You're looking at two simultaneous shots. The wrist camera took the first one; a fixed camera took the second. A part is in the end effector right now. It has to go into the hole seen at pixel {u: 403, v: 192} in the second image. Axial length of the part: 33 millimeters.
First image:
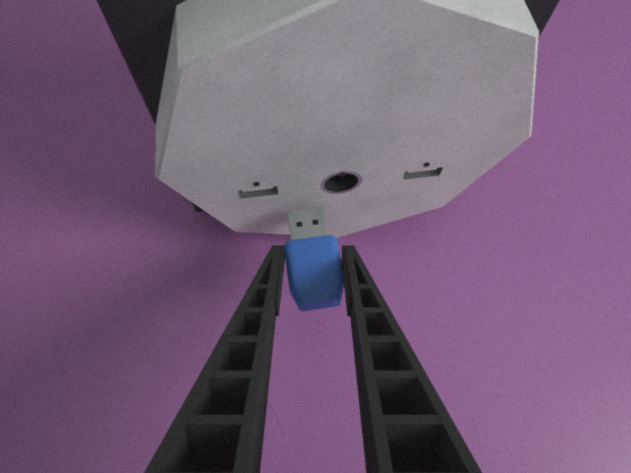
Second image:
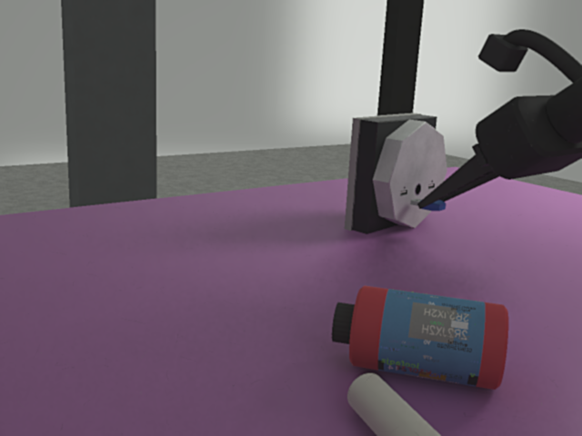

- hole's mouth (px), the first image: (258, 192)
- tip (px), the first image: (305, 211)
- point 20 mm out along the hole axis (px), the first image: (264, 250)
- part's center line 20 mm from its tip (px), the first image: (313, 266)
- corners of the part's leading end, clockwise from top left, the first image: (286, 210), (323, 205), (322, 212), (287, 217)
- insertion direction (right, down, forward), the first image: [-0.14, -0.90, 0.41]
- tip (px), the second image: (413, 201)
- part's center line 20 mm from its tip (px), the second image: (430, 204)
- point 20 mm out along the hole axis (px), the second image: (421, 196)
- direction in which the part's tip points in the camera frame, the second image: [-0.74, -0.18, 0.65]
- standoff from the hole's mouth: 3.2 mm
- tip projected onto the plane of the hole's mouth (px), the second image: (410, 200)
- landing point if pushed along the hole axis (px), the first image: (303, 203)
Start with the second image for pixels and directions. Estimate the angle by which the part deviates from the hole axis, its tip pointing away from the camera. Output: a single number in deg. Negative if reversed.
0
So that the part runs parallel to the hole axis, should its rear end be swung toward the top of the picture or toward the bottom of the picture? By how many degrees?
2° down
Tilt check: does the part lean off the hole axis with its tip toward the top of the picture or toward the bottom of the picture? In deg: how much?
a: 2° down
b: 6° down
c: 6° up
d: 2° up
a
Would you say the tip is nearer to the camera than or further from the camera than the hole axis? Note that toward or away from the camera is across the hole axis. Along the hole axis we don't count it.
further
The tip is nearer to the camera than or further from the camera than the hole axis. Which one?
further
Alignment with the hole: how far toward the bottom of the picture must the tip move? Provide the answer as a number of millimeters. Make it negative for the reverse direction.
-6.4
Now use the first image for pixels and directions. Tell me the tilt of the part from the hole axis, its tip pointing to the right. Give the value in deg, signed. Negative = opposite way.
0
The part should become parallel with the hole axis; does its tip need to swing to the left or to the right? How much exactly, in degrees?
0°
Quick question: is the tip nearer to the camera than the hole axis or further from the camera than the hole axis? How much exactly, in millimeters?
10.5 mm further
